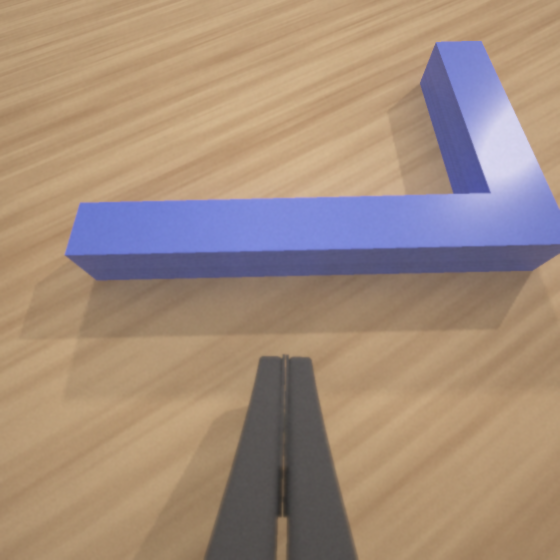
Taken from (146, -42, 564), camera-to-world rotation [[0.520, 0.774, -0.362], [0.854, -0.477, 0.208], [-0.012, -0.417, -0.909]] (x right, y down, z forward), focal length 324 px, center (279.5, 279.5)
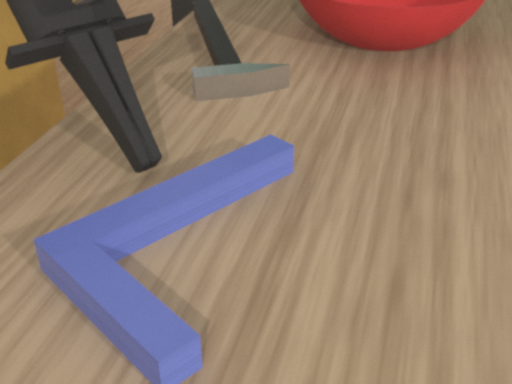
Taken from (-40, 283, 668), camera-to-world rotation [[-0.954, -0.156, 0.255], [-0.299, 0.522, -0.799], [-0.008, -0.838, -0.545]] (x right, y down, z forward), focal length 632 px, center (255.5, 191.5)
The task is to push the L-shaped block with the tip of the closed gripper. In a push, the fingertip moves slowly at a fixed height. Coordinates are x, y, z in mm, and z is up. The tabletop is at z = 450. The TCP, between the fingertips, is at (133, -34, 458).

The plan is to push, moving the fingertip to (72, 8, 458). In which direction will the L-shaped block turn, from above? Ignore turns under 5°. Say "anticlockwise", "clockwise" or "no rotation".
clockwise
